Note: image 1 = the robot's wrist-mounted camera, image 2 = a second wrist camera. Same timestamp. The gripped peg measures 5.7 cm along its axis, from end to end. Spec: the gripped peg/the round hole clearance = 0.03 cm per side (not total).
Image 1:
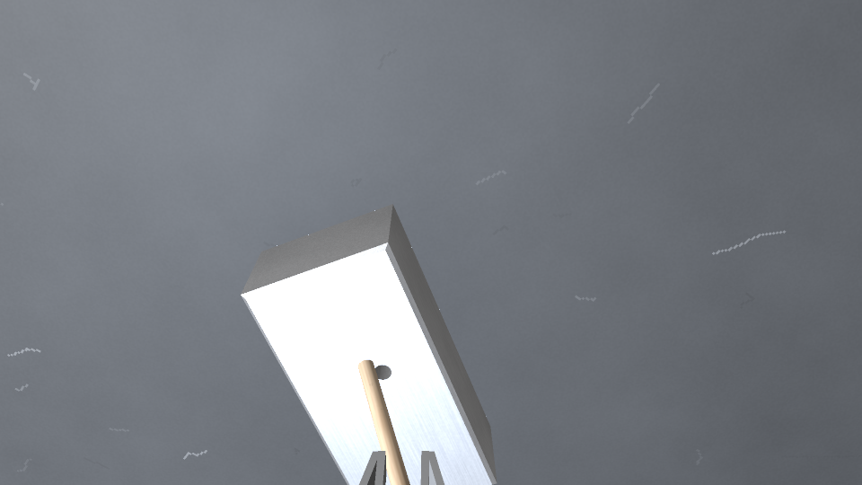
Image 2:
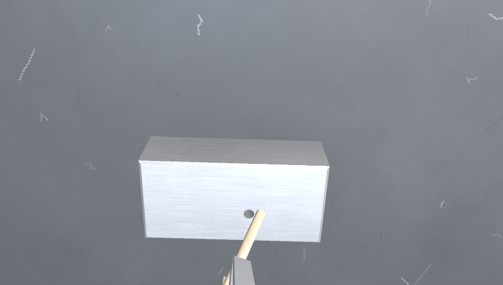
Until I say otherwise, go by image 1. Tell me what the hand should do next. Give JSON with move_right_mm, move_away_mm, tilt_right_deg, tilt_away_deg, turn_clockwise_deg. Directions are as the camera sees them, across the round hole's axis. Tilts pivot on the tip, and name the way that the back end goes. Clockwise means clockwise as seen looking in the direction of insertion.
{"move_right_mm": 4.5, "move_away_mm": 3.3, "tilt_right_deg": -18, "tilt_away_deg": -11, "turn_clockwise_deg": 0}
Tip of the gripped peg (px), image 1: (365, 365)
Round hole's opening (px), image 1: (382, 372)
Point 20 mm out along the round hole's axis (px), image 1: (377, 422)
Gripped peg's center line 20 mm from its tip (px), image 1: (383, 427)
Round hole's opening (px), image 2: (248, 214)
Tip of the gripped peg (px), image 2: (260, 213)
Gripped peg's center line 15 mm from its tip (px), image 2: (249, 238)
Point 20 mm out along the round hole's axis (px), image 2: (248, 242)
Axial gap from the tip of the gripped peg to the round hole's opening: 3 mm
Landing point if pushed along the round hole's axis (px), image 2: (260, 209)
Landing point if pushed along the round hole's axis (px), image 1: (366, 359)
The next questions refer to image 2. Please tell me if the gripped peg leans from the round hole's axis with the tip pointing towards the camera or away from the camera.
Towards
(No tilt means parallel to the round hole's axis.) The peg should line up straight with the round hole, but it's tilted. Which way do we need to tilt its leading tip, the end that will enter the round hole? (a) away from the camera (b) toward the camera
a
